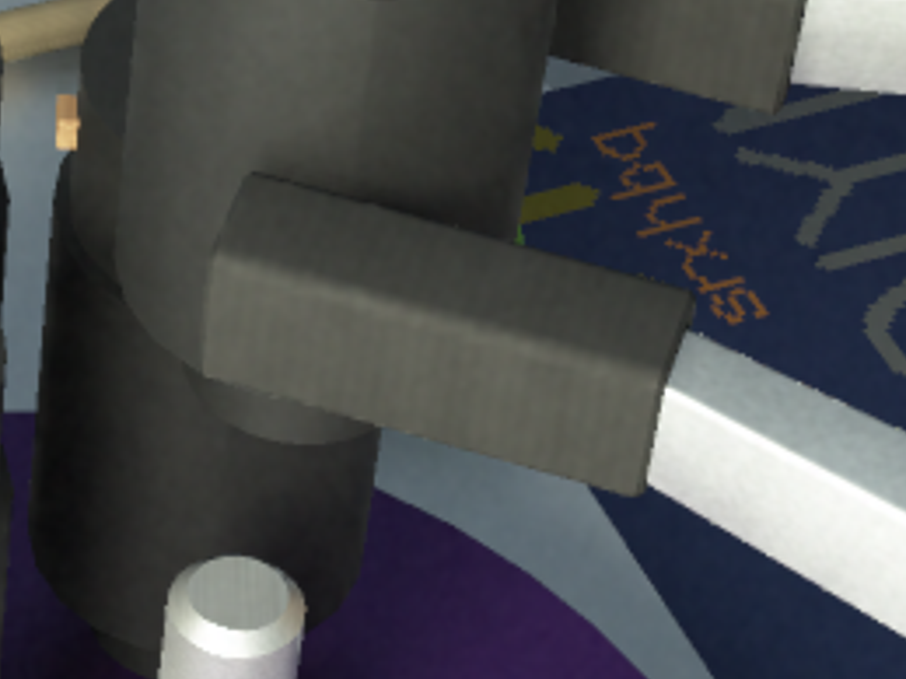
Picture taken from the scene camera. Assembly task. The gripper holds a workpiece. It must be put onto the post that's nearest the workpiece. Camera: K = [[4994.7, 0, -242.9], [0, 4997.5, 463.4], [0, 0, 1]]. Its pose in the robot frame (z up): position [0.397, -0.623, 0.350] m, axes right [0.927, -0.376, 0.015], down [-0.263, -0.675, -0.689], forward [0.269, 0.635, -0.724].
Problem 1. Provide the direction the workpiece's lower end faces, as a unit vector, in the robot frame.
[0.00, 0.00, -1.00]
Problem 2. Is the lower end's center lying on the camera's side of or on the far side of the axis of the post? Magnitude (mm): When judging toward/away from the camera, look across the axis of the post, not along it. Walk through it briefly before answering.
Lower end at [297, 363], post at [238, 593]
Gap along the axis ≈ 21.5 mm
Pushed straight on, it lands at [272, 552]
Its miss has a component of 45.4 px away from the camera
Scale that way ≈ 9.22 px/mm
Offset = 45.4 / 9.22 = 4.9 mm
Answer: far side, 4.9 mm
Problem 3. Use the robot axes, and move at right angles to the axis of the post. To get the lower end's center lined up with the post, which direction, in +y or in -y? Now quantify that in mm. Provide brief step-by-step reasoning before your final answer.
Move right ≈ -2.3 mm, along [0.85, -0.52, 0.00]
Move away from the camera ≈ -4.9 mm, along [0.52, 0.85, 0.00]
y: -2.3 × -0.52 + -4.9 × 0.85 = -3.0 mm
Answer: -y, 3.0 mm
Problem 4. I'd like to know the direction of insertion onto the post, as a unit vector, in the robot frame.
[0.00, 0.00, -1.00]
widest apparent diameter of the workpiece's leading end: 233 px
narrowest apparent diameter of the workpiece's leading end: 163 px
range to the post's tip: 39.8 cm
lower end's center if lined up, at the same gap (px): [262, 404]
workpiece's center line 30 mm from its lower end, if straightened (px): [336, 71]
